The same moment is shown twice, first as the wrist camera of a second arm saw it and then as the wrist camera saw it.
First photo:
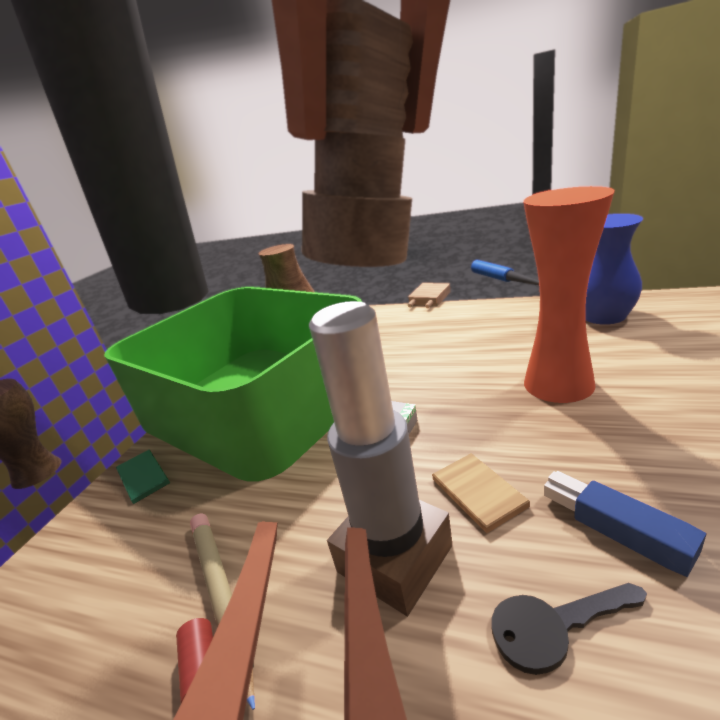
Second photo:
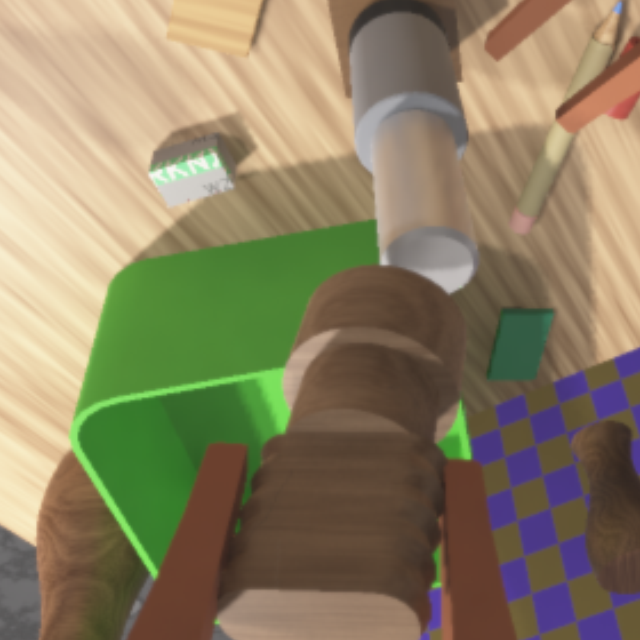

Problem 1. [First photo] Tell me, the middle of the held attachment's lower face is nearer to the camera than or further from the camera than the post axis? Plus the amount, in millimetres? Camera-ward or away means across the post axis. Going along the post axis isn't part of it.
7.3 mm further
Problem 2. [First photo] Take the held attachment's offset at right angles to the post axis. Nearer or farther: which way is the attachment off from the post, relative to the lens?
Farther
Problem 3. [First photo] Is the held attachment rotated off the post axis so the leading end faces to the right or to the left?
left
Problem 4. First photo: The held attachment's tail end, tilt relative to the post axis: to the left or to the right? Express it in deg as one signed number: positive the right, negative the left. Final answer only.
14
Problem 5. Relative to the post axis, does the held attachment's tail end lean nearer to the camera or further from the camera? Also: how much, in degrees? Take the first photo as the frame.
3° further
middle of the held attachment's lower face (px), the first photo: (354, 255)
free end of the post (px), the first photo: (341, 313)
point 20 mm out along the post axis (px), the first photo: (327, 249)
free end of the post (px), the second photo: (430, 268)
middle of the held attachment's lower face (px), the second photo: (385, 328)
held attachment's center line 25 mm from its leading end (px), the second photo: (362, 429)
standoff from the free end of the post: 14.9 mm
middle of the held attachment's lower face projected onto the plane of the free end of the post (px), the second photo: (381, 274)
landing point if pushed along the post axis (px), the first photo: (362, 300)
